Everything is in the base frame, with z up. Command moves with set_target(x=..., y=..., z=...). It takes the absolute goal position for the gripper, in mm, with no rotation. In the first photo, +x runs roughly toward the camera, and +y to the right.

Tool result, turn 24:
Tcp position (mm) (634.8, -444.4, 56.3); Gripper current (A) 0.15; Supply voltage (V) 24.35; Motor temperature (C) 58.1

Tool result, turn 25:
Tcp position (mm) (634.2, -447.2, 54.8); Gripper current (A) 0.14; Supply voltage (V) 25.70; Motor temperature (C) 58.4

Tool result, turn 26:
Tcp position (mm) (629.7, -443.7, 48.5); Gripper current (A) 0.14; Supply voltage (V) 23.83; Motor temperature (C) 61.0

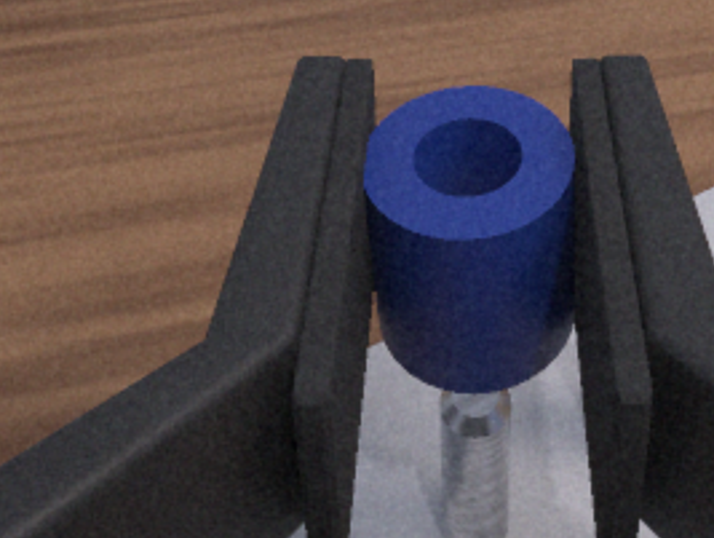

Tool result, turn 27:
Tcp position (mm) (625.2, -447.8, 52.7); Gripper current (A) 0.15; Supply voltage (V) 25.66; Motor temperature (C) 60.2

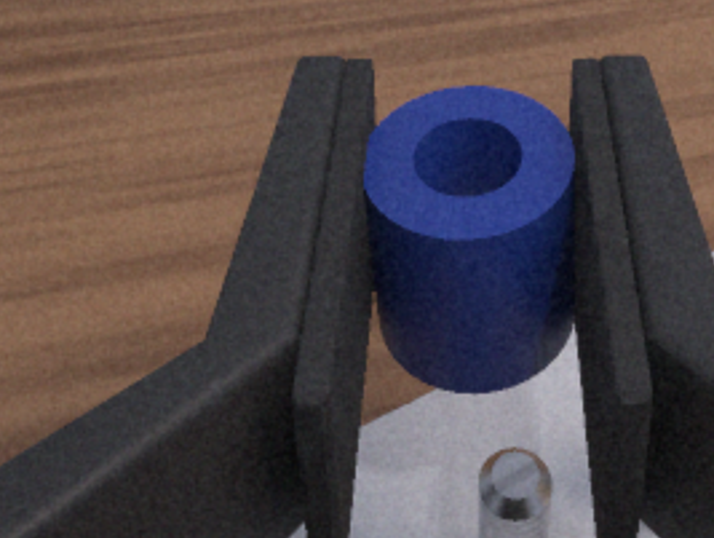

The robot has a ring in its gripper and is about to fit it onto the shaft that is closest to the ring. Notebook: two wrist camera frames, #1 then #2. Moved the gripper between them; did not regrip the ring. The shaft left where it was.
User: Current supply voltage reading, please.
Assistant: 25.66 V

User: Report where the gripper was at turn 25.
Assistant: (634.2, -447.2, 54.8)

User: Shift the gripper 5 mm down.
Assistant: set_target(x=625.2, y=-447.8, z=47.7)
